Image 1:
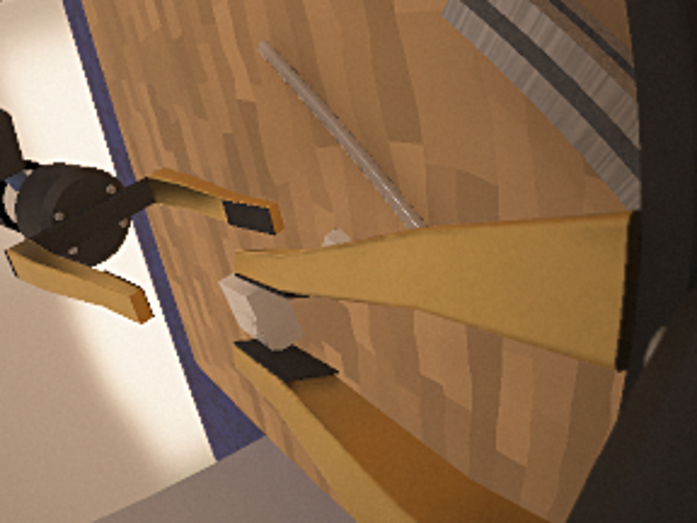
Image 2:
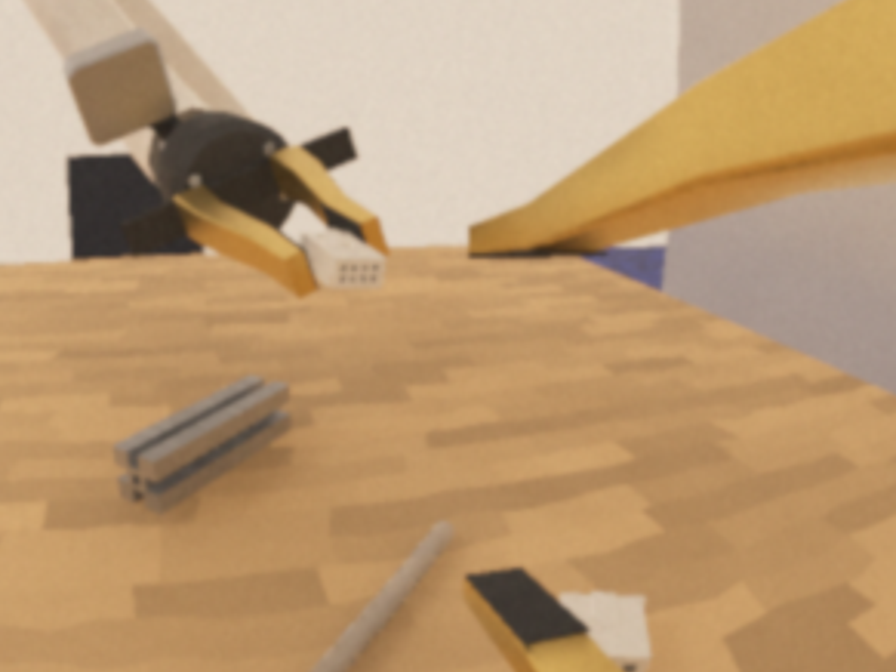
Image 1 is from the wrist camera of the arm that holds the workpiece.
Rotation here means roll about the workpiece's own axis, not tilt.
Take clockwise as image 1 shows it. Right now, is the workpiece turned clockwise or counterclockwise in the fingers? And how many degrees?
counterclockwise, 26°
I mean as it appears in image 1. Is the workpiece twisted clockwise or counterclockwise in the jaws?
counterclockwise
